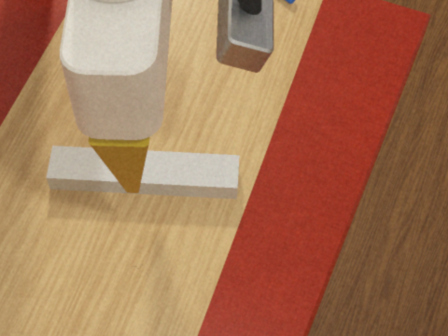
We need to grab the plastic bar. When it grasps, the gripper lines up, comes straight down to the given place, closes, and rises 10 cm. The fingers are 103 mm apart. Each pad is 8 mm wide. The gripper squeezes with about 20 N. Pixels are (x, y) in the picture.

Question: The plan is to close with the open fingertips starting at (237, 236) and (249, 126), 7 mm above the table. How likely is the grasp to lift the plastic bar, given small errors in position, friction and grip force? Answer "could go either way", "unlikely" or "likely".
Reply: could go either way
